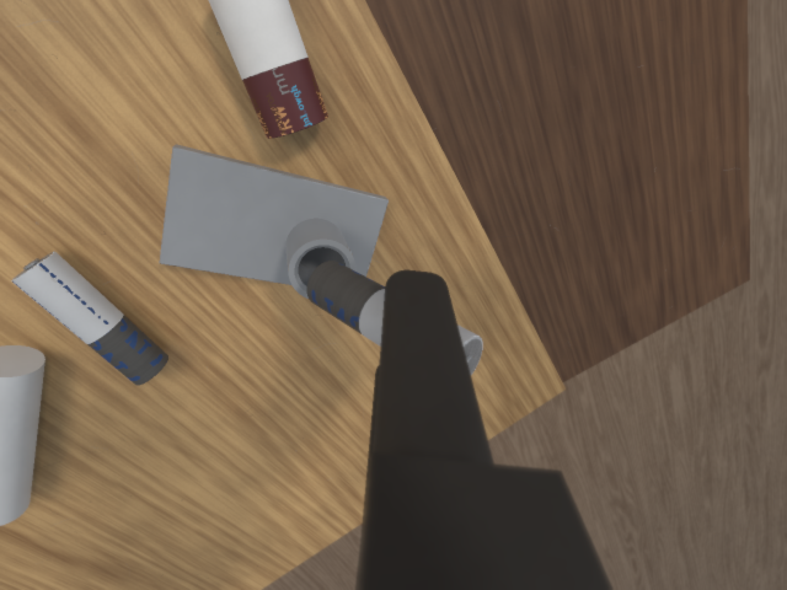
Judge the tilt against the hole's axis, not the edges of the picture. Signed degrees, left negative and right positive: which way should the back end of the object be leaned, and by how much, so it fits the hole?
-30°
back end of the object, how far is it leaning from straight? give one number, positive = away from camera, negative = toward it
+12°
